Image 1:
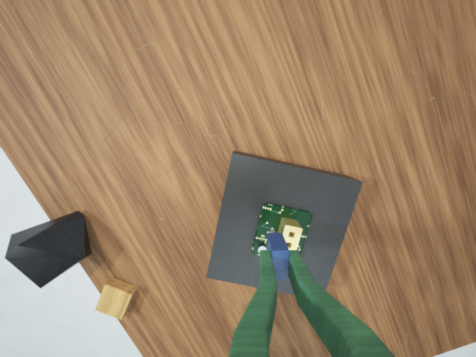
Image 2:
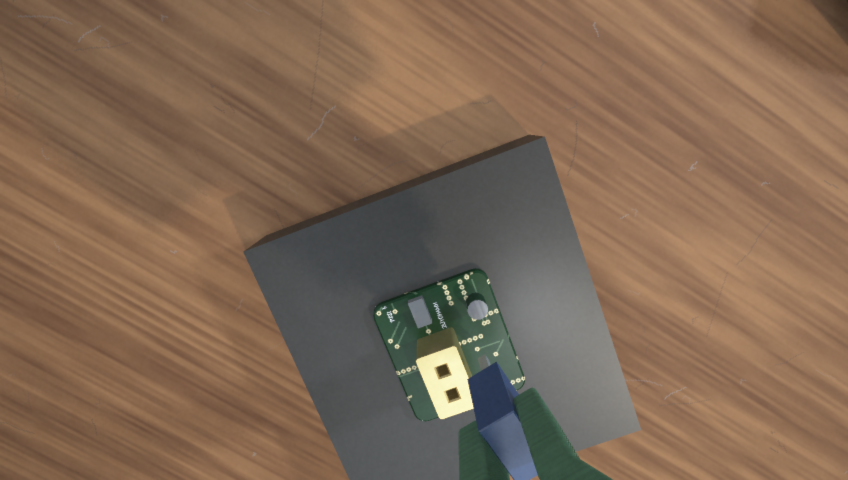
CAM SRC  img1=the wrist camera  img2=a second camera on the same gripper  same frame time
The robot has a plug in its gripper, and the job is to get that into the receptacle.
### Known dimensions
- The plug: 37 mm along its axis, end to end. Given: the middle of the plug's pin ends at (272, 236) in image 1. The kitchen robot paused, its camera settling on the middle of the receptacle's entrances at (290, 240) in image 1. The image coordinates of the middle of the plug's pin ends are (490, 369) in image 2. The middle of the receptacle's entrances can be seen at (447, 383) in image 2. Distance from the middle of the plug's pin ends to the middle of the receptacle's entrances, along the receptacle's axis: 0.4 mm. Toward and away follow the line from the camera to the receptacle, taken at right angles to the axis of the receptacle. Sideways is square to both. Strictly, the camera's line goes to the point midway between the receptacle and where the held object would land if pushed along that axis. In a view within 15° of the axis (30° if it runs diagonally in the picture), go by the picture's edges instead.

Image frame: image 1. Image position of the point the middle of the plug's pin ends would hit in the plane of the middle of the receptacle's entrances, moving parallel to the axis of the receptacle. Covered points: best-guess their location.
(271, 235)

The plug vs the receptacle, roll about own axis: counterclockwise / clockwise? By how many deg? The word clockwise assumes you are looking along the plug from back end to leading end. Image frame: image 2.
12 degrees counterclockwise

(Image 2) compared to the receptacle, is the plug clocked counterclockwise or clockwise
counterclockwise

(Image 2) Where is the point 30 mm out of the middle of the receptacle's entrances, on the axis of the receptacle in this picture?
(453, 443)

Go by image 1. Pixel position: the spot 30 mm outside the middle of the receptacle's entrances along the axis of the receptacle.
(301, 265)

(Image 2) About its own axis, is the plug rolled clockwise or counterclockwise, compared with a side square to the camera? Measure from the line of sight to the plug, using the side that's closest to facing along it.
counterclockwise

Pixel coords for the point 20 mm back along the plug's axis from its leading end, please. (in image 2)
(502, 407)

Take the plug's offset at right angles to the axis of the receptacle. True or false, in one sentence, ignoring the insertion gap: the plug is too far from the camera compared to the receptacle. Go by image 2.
False, it is not too far from the camera.

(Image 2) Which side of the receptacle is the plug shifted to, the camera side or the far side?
The camera side, 2.1 mm.

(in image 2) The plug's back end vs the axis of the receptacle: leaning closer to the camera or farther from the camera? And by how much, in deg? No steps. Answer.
2 degrees farther

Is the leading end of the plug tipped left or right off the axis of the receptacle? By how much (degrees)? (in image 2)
1 degree left

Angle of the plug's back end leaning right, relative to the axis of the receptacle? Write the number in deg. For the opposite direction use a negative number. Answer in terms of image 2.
1

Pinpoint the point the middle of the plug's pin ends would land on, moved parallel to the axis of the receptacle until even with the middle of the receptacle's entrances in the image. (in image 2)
(490, 369)

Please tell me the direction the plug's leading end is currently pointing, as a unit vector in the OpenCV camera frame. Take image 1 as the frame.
[0.01, -0.18, 0.98]
